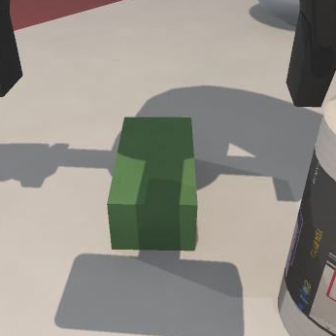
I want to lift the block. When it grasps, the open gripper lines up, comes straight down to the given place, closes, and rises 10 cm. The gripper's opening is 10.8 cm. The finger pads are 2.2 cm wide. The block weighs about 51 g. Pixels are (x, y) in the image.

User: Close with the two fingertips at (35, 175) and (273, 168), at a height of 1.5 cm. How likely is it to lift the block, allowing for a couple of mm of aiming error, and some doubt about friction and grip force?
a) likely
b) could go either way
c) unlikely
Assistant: a
